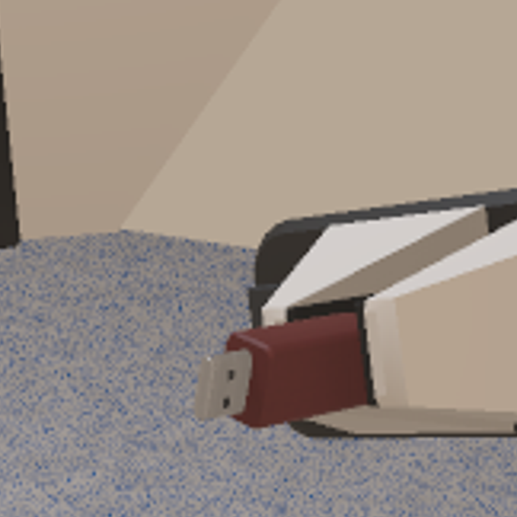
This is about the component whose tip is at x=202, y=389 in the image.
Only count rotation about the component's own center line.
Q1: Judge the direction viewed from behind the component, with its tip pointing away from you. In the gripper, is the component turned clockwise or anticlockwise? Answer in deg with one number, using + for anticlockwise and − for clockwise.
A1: 22.8
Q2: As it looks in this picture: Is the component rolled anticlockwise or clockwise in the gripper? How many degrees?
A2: 22.8° clockwise
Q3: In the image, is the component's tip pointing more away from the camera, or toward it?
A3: Toward
